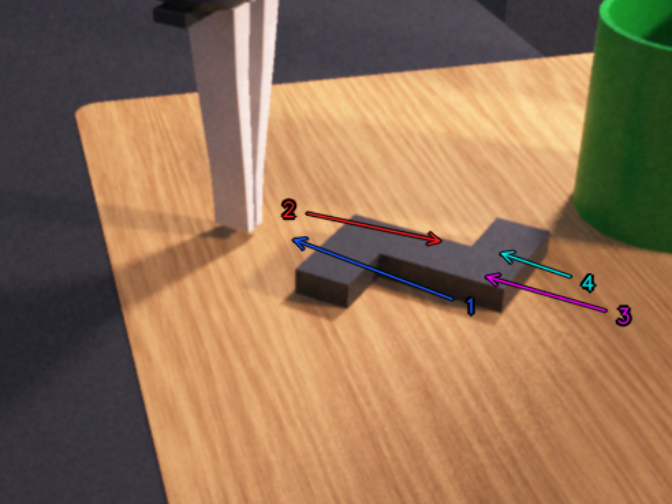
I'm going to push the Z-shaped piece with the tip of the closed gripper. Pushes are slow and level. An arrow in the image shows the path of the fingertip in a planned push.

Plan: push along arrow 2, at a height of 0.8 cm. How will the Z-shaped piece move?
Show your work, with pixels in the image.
The push goes from [307, 213] to [439, 241].
In the image, it goes mostly right.
The center of mass is at [424, 261].
The push's line passes above the center of mass.
Pushing right, above the center of mass, turns it clockwise.
Answer: It slides, and turns clockwise by about 20° (seen from above).
